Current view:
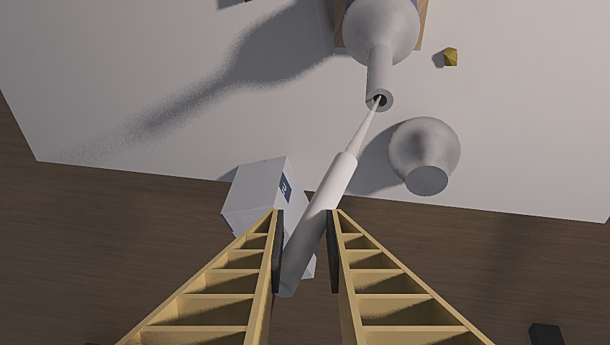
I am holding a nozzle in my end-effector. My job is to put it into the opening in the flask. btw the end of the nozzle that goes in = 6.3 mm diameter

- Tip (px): [380, 96]
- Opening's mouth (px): [379, 100]
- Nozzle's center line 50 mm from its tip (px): [349, 154]
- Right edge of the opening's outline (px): [387, 100]
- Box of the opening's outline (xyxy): [371, 94, 387, 107]
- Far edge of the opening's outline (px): [379, 107]
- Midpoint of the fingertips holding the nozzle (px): [304, 223]
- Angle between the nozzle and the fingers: 35°
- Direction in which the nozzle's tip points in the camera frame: [0.40, -0.65, 0.65]
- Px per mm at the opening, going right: 1.9
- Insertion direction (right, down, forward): [0.14, -0.65, 0.74]
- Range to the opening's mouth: 24.0 cm
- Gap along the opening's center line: 0.0003 m
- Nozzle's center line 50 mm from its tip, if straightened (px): [379, 153]
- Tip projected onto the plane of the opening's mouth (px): [380, 95]

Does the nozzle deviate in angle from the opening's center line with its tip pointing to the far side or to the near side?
Near side

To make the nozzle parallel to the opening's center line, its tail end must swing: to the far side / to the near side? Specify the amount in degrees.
Near side, 2°

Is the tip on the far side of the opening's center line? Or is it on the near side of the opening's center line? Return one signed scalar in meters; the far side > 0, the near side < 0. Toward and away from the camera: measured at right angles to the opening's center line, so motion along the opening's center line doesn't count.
-0.0029
